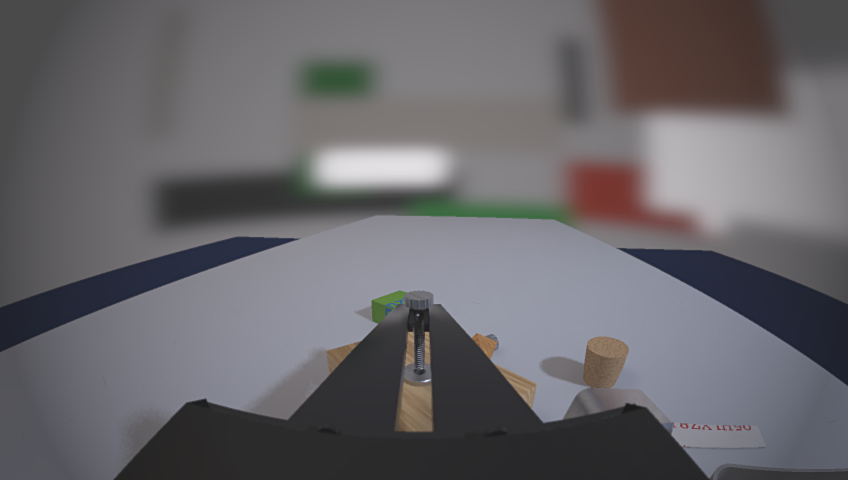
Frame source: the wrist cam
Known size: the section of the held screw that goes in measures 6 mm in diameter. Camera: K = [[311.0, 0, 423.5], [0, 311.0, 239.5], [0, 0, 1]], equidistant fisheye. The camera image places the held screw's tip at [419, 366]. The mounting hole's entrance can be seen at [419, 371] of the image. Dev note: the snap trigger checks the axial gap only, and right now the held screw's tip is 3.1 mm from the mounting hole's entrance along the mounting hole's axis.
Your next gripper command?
It's lined up and straight, so push it straight in.
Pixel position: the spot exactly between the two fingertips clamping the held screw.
[419, 307]
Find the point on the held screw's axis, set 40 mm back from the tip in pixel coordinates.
[419, 299]
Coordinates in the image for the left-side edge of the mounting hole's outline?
[413, 371]
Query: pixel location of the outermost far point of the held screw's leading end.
[419, 364]
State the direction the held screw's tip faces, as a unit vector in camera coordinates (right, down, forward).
[0.00, 0.99, 0.17]
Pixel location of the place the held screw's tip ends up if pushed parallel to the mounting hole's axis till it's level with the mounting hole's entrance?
[419, 371]
